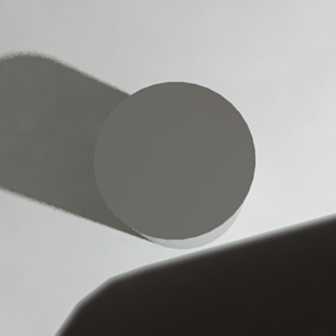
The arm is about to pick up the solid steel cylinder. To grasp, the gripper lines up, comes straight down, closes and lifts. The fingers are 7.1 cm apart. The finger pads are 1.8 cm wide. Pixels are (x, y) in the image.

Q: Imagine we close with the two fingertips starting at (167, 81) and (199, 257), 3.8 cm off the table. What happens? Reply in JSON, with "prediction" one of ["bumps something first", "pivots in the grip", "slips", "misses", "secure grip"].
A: {"prediction": "secure grip"}
